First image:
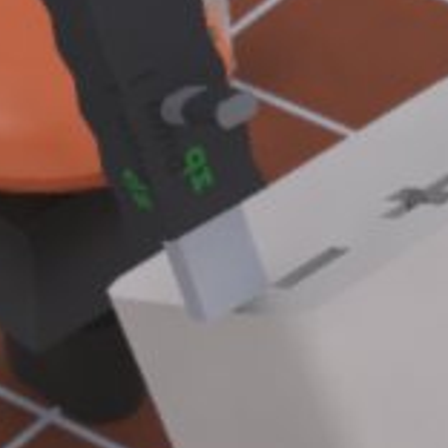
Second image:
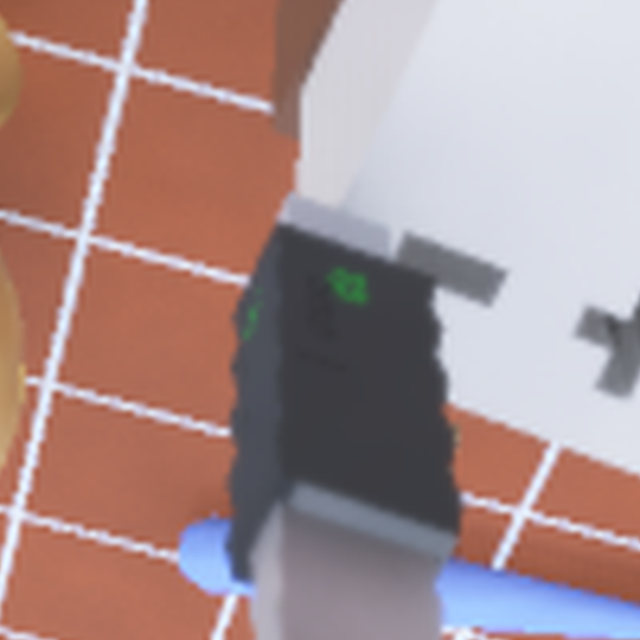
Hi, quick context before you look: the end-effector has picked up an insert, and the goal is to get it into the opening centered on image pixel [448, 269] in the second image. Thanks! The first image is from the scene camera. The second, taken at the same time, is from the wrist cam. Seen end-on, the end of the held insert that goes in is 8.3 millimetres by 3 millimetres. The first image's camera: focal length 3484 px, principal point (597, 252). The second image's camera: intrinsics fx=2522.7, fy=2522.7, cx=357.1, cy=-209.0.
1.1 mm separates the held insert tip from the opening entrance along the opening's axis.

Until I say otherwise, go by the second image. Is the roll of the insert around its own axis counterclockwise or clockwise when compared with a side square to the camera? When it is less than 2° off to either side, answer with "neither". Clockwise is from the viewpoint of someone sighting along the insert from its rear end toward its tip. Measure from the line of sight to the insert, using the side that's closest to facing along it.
clockwise
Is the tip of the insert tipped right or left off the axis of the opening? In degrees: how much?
left, 1°
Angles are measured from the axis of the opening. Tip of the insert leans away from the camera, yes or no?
No
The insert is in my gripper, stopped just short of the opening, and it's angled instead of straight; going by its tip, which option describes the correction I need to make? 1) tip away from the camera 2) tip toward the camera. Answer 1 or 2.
1
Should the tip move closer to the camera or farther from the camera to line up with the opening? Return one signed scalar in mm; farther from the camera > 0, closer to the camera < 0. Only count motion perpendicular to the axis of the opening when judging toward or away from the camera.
5
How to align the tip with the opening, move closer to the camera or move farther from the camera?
farther
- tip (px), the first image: (231, 304)
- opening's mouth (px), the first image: (309, 267)
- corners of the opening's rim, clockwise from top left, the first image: (268, 286), (330, 247), (350, 249), (288, 289)
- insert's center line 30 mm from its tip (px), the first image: (132, 33)
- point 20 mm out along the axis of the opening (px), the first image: (240, 93)
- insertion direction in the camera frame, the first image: [0.32, 0.88, 0.34]
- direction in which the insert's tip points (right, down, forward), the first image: [0.29, 0.89, 0.34]
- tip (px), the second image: (331, 225)
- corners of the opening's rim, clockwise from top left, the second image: (405, 230), (509, 270), (490, 308), (387, 268)
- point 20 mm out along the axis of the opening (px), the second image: (461, 407)
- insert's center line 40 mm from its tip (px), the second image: (344, 546)
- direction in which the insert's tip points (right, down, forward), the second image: [-0.03, -0.33, 0.94]
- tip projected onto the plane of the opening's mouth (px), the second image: (331, 219)
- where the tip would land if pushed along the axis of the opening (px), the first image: (234, 313)
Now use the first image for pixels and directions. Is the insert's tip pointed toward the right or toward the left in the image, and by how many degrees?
Toward the left, 2°
